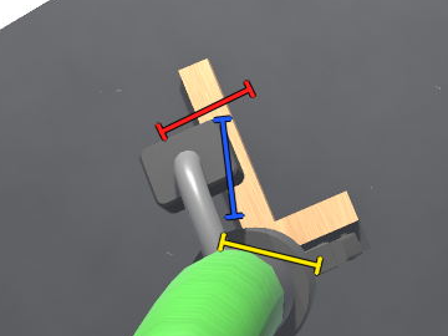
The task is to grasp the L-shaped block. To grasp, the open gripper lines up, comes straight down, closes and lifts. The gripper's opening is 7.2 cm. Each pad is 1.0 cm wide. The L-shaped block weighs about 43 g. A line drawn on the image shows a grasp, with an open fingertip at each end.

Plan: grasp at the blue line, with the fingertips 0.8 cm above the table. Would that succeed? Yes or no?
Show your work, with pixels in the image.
Open fingertips: (222, 119) and (234, 216)
Way in: a finger hits the L-shaped block at (226, 105).
Answer: No
